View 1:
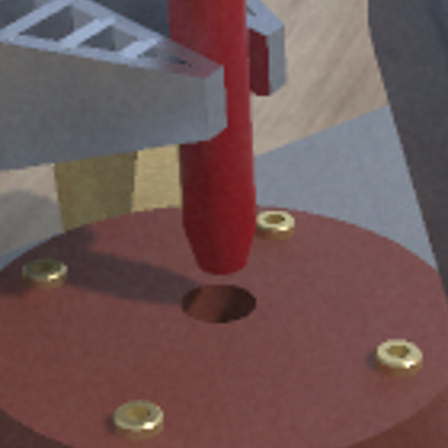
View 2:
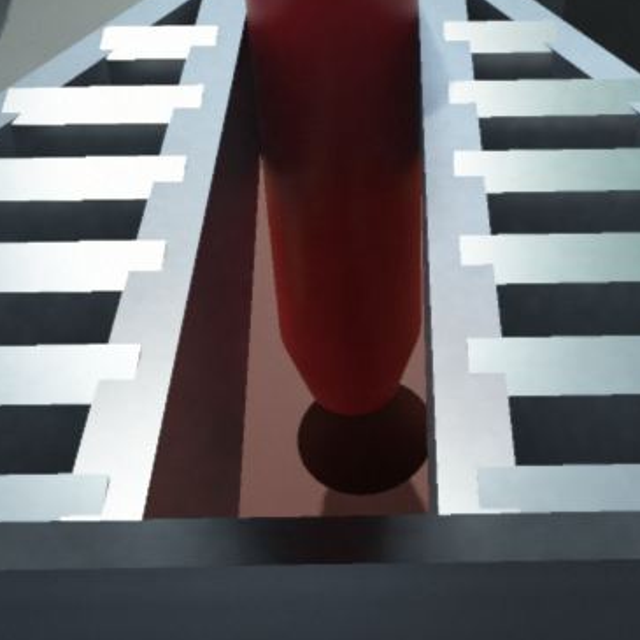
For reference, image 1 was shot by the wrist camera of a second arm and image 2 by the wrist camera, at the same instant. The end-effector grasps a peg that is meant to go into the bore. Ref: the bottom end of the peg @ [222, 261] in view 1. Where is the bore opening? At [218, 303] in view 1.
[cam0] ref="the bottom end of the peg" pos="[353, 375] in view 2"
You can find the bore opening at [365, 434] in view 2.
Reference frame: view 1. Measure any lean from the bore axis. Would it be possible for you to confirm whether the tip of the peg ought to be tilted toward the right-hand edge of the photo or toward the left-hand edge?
It ought to be tilted toward the left-hand edge.
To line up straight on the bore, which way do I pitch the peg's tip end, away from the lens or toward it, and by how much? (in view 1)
Toward the lens, 3.0°
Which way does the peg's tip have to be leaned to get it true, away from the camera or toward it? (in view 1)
Toward
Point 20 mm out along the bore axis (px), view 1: [214, 181]
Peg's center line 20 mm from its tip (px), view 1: [214, 140]
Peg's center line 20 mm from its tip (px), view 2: [343, 198]
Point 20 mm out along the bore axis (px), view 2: [341, 273]
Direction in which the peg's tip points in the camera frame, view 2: [0.01, 0.78, 0.63]
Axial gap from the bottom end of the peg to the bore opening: 7.0 mm
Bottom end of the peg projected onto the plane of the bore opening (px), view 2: [361, 428]
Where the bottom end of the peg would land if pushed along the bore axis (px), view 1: [223, 303]
